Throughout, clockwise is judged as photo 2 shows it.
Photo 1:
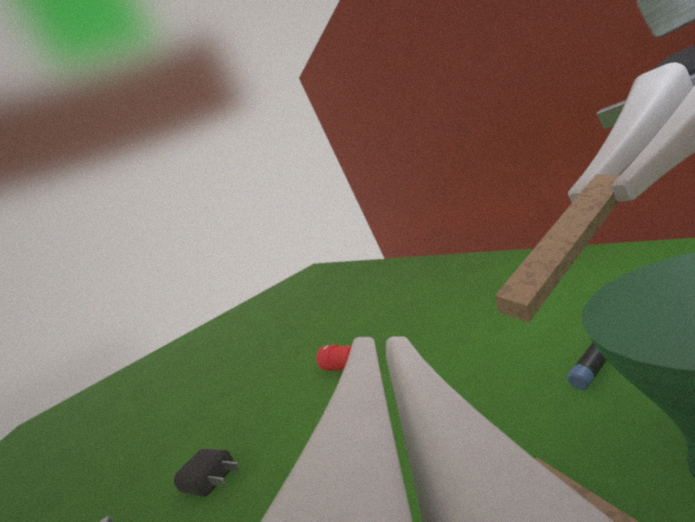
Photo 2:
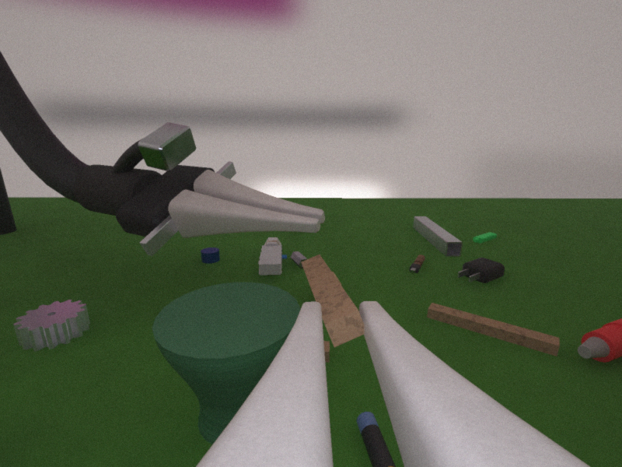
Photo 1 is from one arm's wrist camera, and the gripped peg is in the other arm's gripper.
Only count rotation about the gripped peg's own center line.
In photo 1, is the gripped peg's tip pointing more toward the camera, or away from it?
toward
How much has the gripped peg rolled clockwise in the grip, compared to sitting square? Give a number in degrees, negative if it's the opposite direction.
-21
